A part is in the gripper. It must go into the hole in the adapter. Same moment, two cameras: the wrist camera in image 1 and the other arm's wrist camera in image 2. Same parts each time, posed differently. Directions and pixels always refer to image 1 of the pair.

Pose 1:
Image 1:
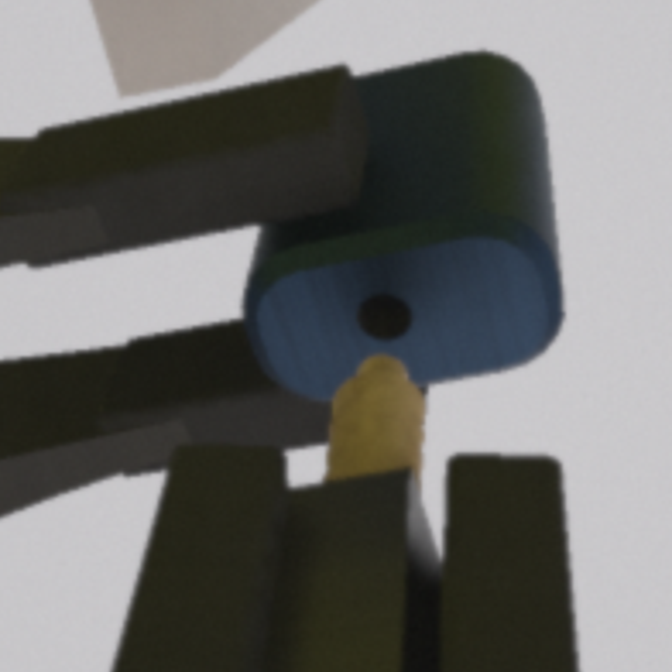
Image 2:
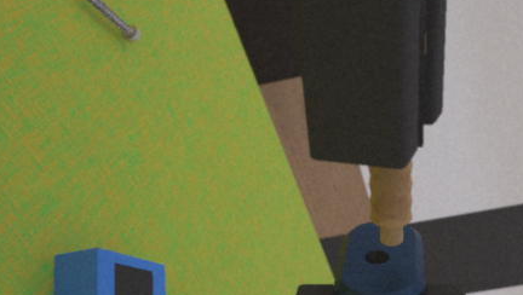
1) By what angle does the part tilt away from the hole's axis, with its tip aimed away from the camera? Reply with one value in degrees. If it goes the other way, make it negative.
0
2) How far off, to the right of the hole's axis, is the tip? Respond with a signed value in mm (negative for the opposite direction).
0
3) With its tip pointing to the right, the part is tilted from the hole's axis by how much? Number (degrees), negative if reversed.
0
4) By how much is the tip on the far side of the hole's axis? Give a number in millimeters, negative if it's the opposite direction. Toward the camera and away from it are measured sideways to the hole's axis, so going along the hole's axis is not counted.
3
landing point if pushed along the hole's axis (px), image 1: (384, 346)
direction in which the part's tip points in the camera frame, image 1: [0.04, -0.54, 0.84]

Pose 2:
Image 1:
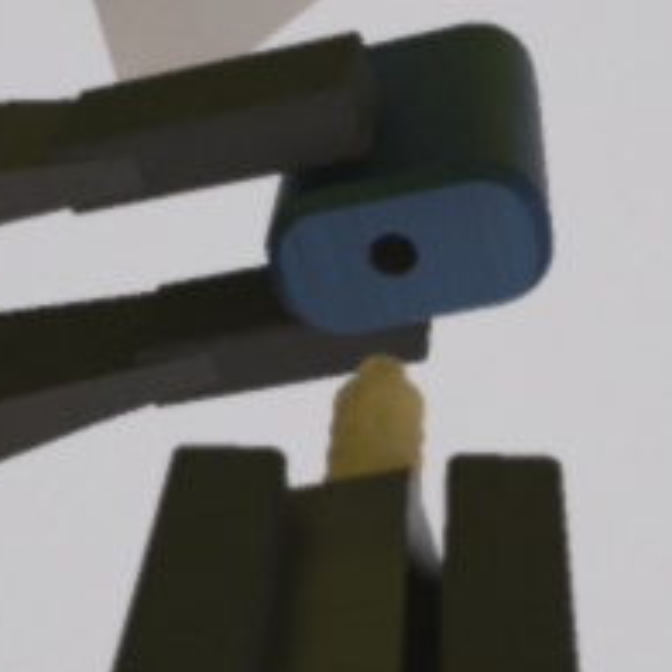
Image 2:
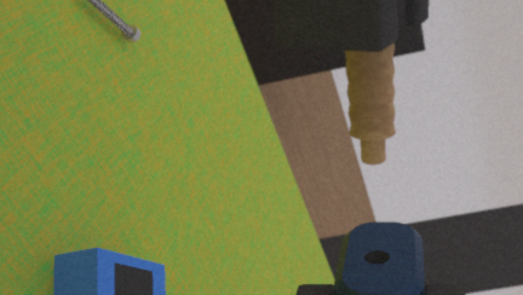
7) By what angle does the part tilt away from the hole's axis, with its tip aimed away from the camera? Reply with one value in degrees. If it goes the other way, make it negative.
0
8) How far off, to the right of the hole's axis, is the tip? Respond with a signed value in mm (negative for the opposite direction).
0
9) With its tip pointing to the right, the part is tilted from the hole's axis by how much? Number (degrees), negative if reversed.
0
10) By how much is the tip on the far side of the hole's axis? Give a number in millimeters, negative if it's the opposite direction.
0
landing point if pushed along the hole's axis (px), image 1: (393, 255)
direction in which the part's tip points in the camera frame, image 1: [0.04, -0.54, 0.84]

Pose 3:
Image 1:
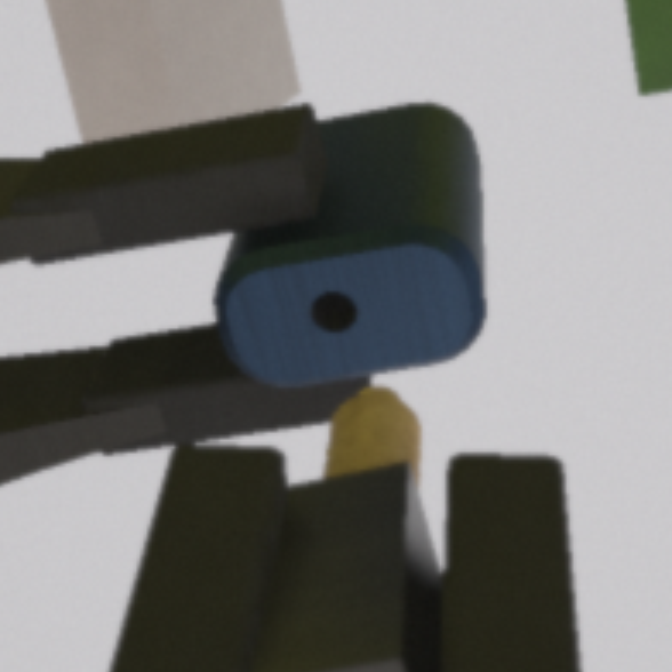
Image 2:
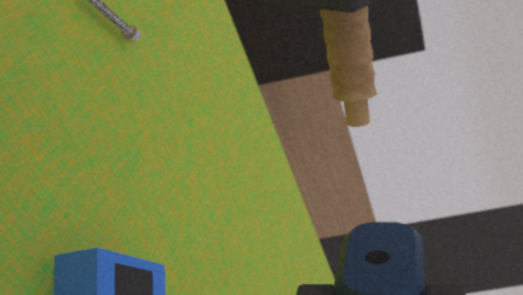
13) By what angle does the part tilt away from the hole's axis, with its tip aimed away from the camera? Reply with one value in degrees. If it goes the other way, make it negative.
4
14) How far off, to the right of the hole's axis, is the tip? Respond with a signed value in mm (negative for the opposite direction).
6
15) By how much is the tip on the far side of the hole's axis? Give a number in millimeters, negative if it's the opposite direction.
-6
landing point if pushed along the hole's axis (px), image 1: (390, 276)
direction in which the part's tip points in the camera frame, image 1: [0.03, -0.41, 0.91]

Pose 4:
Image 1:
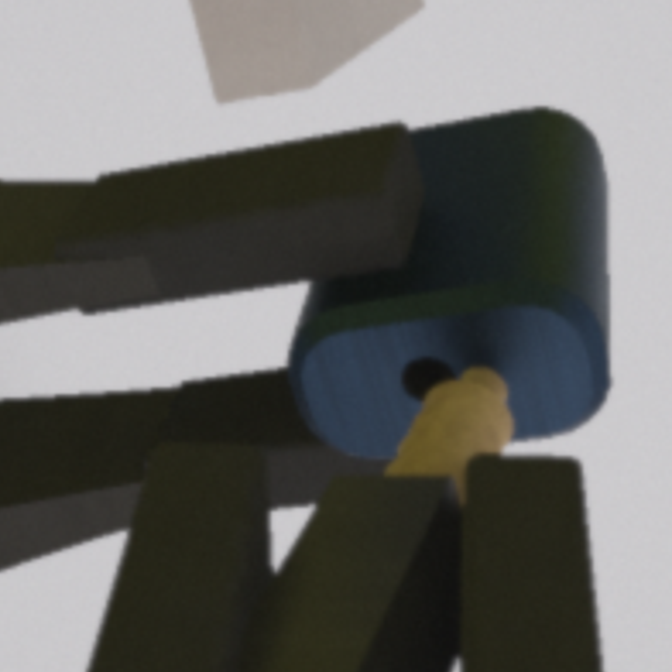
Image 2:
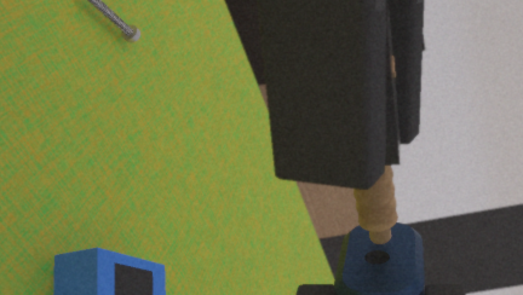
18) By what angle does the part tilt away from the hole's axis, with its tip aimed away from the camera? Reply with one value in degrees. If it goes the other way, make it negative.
0
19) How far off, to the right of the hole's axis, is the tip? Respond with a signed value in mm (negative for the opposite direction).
5
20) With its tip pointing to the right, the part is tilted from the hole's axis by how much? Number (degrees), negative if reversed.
12
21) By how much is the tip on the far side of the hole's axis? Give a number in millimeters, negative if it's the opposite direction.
-1
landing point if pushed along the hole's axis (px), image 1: (484, 377)
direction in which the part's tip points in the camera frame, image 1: [0.31, -0.49, 0.81]

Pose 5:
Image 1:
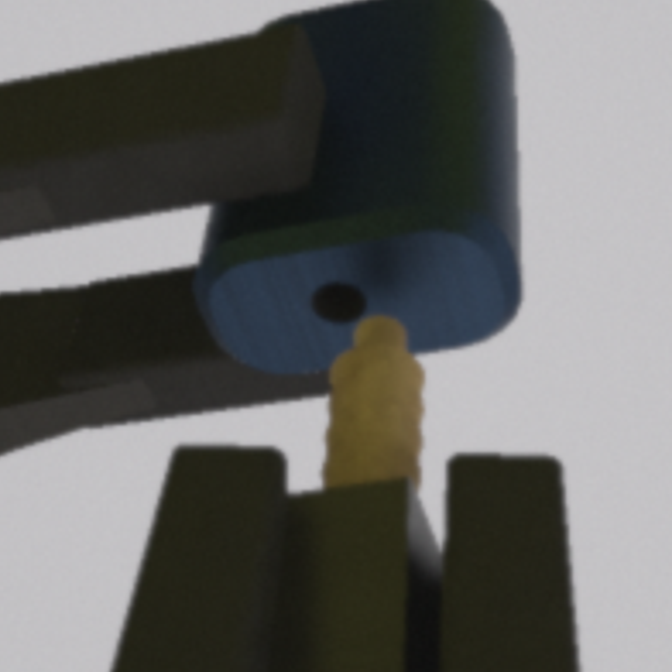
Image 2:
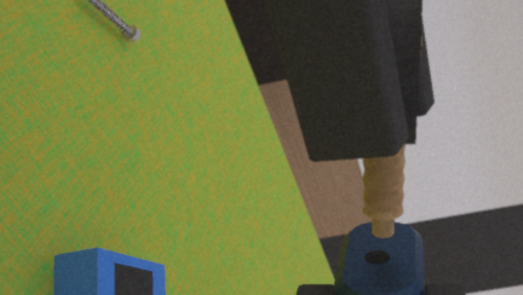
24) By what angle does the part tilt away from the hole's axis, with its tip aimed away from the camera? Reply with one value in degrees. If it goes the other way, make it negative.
-2
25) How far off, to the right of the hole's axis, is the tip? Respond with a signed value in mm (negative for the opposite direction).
4
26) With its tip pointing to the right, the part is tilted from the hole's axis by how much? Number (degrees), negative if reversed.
0
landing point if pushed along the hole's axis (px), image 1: (383, 305)
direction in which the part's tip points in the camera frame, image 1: [0.04, -0.70, 0.71]
